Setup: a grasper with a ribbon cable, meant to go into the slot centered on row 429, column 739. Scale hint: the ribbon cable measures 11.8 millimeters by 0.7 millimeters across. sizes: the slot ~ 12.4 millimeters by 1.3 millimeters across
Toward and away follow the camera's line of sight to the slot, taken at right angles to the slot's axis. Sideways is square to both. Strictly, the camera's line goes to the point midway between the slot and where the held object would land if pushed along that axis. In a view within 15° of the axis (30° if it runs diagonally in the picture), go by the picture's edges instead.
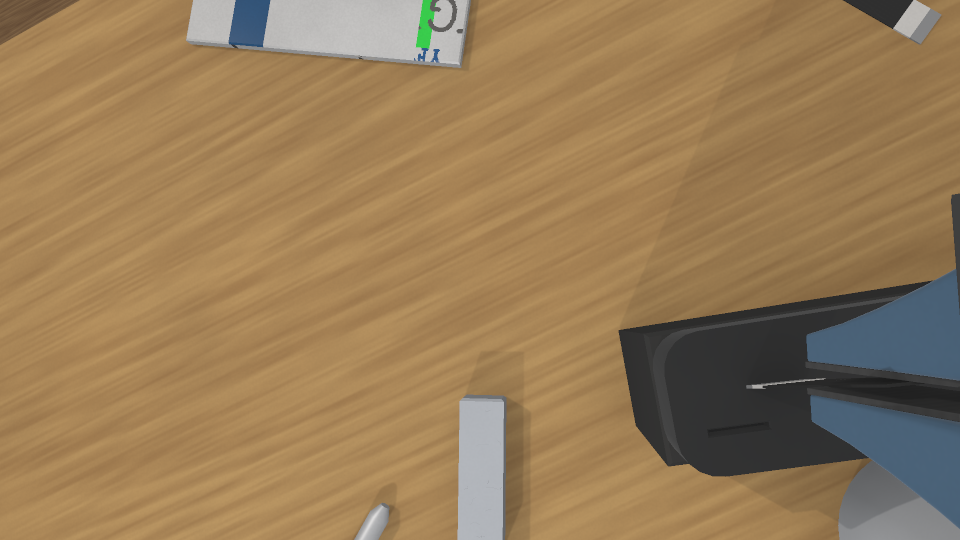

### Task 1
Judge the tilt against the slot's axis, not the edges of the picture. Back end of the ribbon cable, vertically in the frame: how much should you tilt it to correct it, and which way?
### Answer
6°, down
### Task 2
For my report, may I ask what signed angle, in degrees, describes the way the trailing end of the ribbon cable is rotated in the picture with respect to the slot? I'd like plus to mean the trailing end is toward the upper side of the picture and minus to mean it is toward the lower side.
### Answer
+6°
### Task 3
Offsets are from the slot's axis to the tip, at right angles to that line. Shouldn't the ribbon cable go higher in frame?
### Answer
No
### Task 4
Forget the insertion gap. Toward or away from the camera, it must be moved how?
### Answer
Toward the camera
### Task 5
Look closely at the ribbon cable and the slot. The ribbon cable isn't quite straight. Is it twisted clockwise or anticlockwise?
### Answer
clockwise
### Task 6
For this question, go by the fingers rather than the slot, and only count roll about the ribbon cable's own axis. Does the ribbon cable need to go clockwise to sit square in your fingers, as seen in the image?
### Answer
Yes
